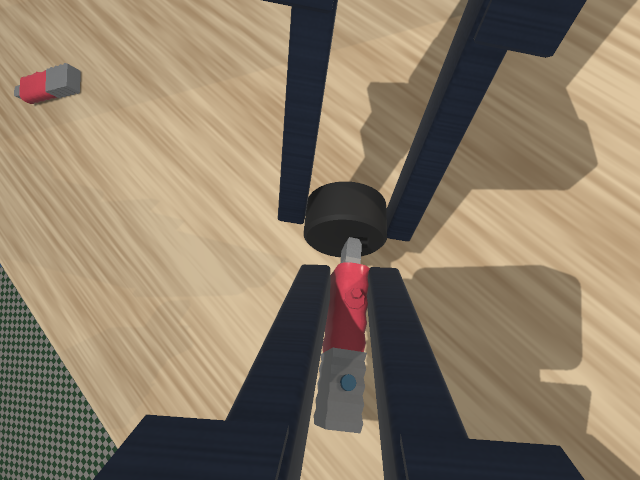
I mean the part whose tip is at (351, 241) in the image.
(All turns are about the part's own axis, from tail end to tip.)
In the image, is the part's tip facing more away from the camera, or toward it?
away
